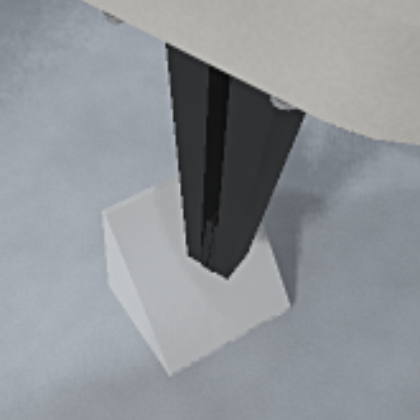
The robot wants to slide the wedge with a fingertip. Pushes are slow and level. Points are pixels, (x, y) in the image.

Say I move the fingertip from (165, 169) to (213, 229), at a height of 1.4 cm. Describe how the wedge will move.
It slides, and turns clockwise by about 25° (seen from above).
